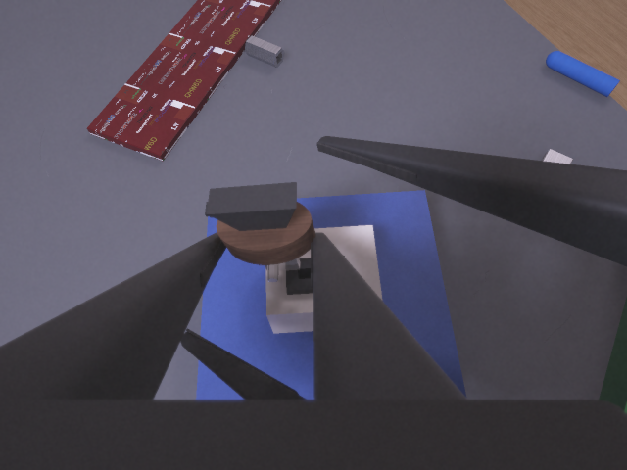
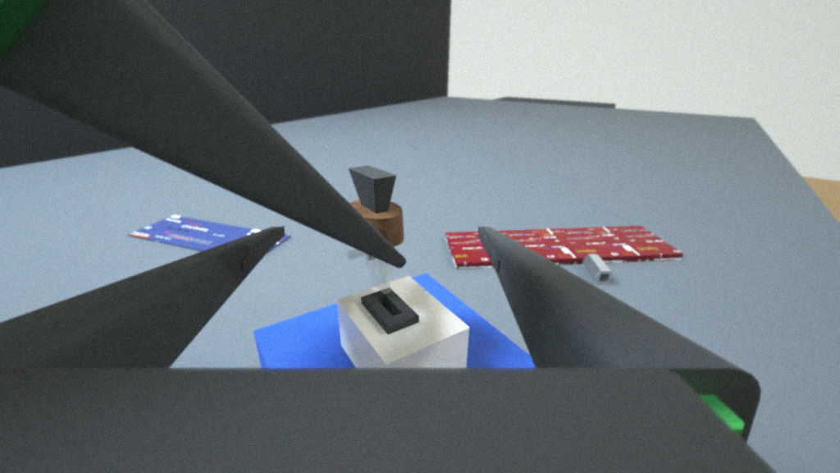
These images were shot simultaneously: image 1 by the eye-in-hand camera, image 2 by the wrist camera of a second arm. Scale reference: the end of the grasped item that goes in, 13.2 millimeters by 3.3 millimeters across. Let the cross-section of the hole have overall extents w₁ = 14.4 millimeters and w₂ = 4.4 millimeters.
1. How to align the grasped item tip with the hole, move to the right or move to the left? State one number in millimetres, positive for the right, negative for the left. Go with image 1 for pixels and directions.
12
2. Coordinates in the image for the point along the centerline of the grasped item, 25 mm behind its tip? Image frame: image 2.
(376, 234)
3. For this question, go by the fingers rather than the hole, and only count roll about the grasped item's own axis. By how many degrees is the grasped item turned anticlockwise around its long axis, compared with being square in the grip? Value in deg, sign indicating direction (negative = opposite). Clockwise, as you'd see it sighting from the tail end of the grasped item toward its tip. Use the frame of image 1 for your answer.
0
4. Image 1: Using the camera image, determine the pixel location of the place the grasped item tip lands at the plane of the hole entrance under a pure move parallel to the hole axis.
(284, 267)
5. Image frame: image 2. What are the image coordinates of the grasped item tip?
(381, 287)
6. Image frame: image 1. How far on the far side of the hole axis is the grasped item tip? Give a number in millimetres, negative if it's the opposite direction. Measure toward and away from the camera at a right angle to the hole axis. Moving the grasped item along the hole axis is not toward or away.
4
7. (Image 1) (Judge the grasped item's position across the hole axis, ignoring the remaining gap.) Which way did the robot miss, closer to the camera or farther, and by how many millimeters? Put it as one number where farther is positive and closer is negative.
+4 mm
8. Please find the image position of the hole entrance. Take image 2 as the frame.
(388, 305)
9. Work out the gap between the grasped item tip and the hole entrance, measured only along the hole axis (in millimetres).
1 mm
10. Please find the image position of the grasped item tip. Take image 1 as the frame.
(284, 267)
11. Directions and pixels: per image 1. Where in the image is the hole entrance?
(316, 272)
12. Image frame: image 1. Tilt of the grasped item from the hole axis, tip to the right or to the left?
right
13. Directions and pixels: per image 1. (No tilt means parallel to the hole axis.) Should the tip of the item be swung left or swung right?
It should be swung left.
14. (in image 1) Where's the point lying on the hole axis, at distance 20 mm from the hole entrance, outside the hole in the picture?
(314, 251)
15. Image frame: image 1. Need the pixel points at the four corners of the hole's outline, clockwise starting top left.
(297, 268), (333, 266), (334, 276), (298, 279)
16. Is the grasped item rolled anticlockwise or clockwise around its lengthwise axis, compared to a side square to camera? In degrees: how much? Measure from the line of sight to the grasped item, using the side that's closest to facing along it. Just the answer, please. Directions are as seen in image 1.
clockwise, 24°
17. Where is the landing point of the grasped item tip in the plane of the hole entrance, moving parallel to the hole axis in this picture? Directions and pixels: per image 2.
(381, 288)
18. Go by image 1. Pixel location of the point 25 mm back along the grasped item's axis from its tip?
(270, 238)
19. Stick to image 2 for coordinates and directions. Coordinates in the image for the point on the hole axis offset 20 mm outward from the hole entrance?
(387, 263)
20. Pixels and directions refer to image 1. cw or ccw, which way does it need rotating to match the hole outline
ccw
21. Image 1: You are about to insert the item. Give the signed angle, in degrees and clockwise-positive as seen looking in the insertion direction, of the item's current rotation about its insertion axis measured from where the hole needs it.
+3°
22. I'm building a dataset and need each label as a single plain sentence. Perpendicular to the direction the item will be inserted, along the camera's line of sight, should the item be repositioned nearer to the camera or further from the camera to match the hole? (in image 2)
It should be repositioned nearer to the camera.
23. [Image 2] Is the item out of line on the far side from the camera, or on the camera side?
On the far side from the camera, 13 mm.
